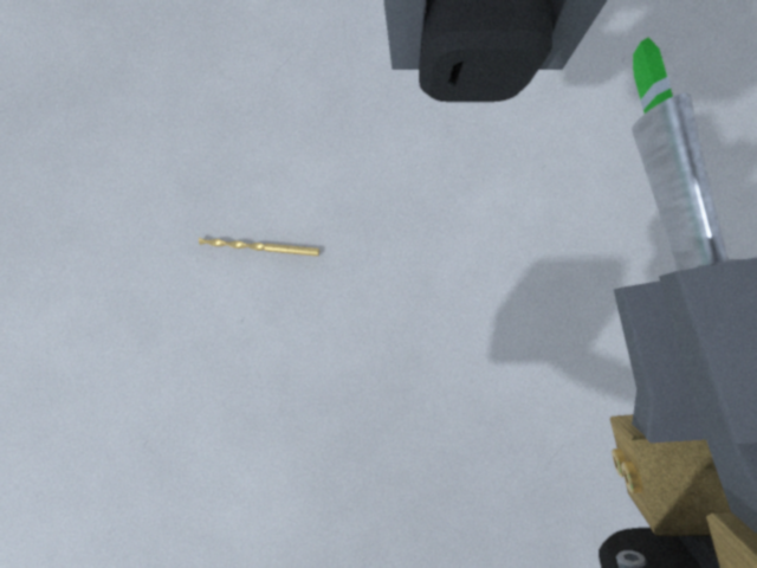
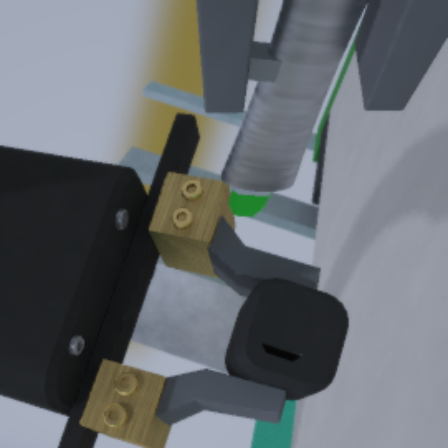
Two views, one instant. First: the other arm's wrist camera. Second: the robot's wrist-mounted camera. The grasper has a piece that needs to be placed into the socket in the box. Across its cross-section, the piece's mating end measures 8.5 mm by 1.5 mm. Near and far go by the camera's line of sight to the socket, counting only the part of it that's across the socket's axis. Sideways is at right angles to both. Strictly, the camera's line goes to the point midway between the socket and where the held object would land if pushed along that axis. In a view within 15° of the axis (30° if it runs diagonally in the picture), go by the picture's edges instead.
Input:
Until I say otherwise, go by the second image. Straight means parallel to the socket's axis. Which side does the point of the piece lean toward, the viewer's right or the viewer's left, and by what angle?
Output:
The viewer's left, 3.6°
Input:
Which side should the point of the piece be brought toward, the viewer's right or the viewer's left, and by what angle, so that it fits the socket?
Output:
The viewer's right, 3.6°
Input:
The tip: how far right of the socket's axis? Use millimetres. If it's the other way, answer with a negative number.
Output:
-8.9
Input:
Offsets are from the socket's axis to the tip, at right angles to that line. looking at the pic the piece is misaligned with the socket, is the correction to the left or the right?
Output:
to the right
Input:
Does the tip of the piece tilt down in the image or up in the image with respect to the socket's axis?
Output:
Down
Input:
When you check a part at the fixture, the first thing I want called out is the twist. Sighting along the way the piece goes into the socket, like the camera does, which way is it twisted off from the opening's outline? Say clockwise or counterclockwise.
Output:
counterclockwise
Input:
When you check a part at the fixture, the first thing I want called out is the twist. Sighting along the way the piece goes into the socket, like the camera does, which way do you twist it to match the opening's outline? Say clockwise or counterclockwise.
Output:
clockwise
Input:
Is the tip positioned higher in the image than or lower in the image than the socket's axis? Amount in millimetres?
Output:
Higher, 30.3 mm
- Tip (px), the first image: [639, 47]
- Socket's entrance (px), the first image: [455, 74]
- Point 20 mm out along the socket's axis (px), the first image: [456, 170]
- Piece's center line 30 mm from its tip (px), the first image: [690, 230]
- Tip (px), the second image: [243, 214]
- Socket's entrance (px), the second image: [281, 352]
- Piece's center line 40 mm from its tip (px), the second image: [307, 48]
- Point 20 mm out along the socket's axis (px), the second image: [308, 331]
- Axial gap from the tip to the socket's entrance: 5.7 mm
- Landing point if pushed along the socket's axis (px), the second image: [239, 225]
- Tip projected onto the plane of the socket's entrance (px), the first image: [638, 12]
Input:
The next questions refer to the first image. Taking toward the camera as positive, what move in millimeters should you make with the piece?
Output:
-7.1 mm
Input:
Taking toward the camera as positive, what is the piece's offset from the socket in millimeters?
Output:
7.1 mm
